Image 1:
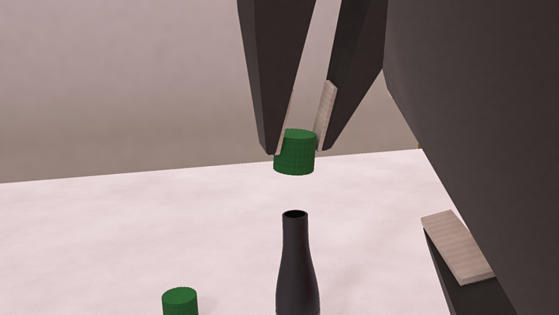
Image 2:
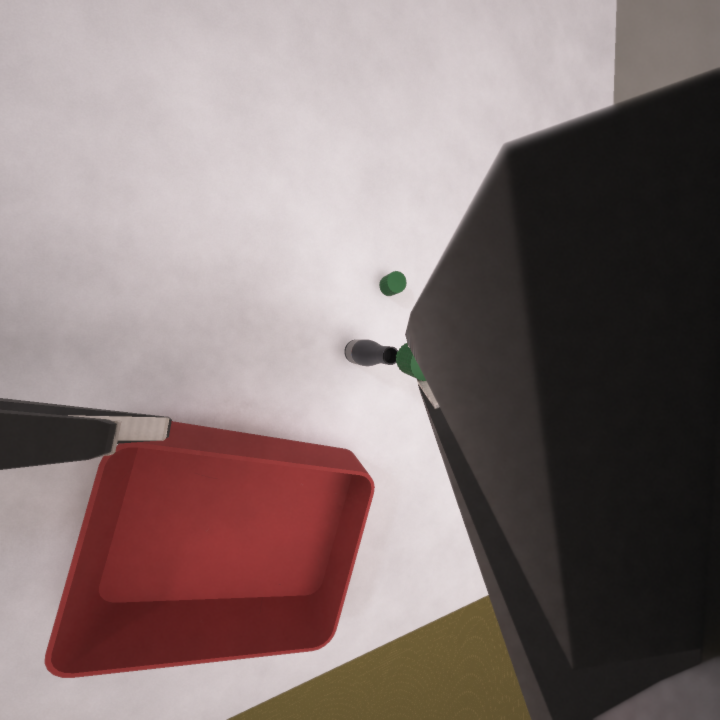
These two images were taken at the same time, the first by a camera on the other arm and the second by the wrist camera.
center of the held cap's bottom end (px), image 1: x=293, y=169
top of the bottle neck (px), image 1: x=294, y=214
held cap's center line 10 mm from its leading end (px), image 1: x=294, y=145
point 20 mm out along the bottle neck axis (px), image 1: x=293, y=168
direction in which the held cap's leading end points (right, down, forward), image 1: [-0.06, 0.96, 0.29]
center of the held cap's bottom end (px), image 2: x=411, y=357
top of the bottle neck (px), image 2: x=391, y=355
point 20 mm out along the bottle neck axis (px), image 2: x=408, y=357
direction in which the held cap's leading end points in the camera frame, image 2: [-0.27, -0.16, 0.95]
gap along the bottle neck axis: 0.019 m
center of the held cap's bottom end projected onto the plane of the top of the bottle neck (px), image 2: x=393, y=355
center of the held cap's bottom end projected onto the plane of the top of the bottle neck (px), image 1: x=294, y=212
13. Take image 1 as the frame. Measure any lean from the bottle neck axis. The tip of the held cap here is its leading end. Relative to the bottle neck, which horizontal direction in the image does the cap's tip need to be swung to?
Right
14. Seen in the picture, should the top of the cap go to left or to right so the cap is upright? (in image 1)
left
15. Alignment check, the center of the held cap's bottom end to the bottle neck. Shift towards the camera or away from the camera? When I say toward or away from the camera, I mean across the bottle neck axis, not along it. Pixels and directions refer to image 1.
towards
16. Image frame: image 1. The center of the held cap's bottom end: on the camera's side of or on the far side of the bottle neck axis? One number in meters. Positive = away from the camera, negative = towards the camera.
0.002
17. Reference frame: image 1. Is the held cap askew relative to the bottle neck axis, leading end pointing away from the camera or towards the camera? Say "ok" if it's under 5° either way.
ok
